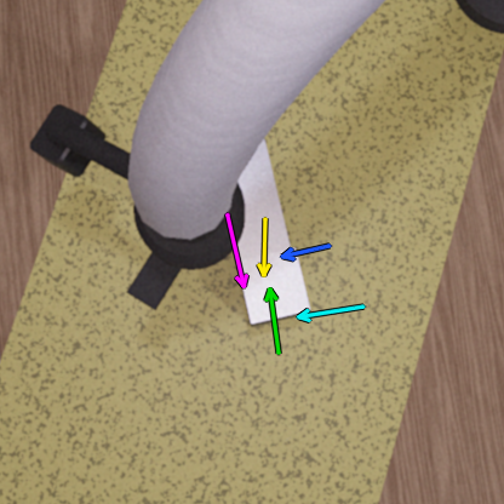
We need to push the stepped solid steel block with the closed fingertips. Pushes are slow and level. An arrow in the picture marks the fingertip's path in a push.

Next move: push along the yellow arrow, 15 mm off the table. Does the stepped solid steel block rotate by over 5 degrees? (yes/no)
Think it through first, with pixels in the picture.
The push goes from [265, 219] to [263, 274].
In the picture, it goes mostly down.
The center of mass is at [264, 259].
The push's line passes through the center of mass.
Pushing down, through the center of mass, slides it with almost no turn.
Answer: no
